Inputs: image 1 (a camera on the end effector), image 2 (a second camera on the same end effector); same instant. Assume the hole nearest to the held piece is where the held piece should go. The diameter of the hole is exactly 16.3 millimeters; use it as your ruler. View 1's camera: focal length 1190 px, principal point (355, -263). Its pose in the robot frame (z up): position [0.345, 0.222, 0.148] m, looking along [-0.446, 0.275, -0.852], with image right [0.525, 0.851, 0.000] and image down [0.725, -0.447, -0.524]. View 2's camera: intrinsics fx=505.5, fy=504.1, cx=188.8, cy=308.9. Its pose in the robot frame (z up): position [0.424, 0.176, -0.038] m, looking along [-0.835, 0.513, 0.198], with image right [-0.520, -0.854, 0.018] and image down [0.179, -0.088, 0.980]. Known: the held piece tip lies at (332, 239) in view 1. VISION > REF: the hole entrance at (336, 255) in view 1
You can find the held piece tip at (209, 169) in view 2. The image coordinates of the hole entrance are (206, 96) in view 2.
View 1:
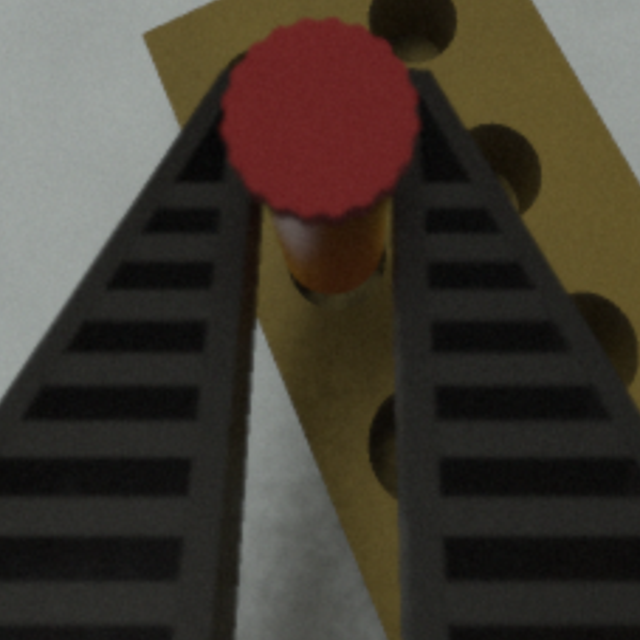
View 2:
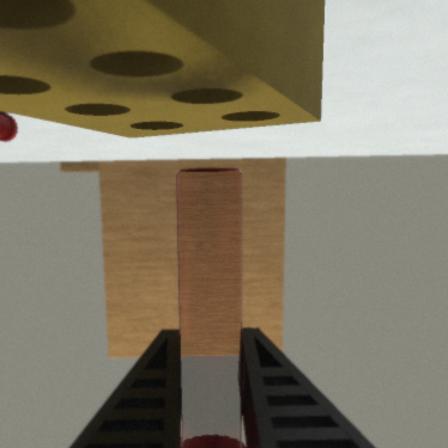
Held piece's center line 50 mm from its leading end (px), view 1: (325, 169)
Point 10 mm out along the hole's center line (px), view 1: (335, 245)
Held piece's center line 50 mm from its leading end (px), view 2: (211, 376)
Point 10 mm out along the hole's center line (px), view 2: (207, 143)
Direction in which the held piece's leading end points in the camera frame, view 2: [-0.02, -0.98, -0.20]
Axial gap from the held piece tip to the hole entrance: 15.9 mm
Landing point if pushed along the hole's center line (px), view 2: (208, 96)
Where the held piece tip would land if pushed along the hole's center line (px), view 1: (334, 255)

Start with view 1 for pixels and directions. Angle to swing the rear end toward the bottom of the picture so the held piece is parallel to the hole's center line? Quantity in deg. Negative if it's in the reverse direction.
0
